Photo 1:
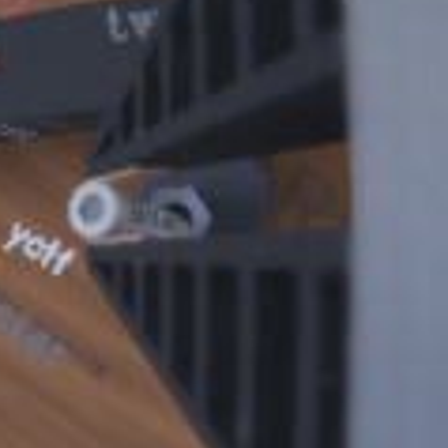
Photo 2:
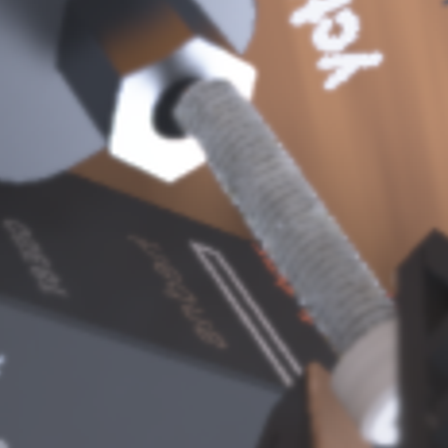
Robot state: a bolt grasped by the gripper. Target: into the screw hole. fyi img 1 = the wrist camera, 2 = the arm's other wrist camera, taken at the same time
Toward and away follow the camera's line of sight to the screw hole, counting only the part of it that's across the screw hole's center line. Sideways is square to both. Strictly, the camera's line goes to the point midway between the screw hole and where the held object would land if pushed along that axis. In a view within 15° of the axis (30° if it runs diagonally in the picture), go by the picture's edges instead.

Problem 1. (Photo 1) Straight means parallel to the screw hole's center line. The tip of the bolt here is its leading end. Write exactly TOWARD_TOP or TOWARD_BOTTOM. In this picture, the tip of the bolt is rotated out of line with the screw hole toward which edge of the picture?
TOWARD_BOTTOM
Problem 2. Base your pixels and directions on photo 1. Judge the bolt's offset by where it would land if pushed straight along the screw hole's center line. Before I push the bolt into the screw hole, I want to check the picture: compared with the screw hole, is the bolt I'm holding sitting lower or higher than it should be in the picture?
lower
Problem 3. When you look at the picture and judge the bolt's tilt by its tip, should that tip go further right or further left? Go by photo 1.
The tip should go further left.
